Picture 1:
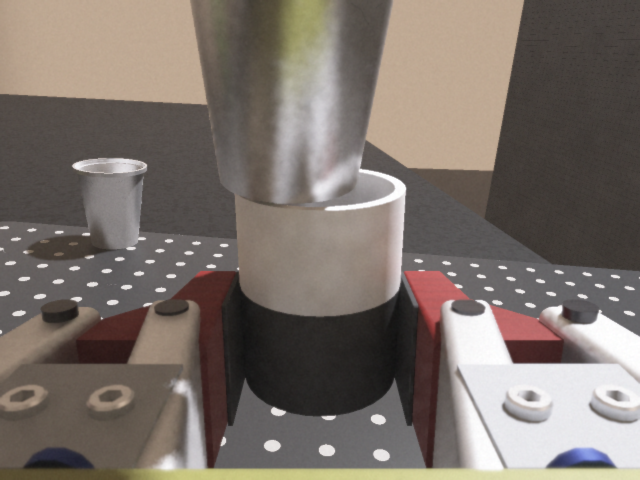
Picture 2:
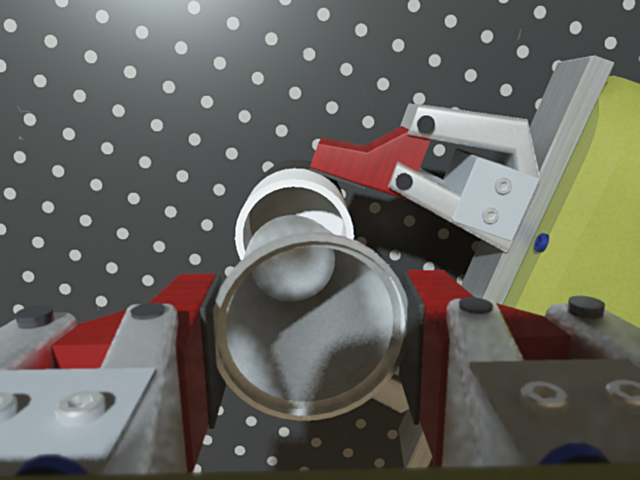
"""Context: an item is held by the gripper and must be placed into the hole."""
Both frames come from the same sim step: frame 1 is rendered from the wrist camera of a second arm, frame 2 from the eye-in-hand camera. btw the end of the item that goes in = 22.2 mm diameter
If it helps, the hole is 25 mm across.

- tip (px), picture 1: (288,177)
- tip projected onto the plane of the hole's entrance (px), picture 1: (289,187)
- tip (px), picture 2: (292,260)
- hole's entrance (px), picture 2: (294,237)
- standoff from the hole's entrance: 1.6 mm
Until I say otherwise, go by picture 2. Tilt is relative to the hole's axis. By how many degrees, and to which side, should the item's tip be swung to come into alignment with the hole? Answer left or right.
7 degrees, right
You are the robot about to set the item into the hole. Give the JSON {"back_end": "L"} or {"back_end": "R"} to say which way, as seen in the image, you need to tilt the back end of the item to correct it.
{"back_end": "L"}
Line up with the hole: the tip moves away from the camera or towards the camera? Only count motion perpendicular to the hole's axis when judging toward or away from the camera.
towards
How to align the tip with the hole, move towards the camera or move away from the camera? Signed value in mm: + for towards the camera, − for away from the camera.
+5.2
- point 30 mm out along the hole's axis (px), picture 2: (290,281)
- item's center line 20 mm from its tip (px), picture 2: (300,290)
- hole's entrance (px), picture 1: (319,185)
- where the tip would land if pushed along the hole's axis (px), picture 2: (292,258)
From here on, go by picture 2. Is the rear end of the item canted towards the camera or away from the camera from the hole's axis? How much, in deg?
1° towards
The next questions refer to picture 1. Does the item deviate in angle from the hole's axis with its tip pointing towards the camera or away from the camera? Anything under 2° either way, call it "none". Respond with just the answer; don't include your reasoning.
away
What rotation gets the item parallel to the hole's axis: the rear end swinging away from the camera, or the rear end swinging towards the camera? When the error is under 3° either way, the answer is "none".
away
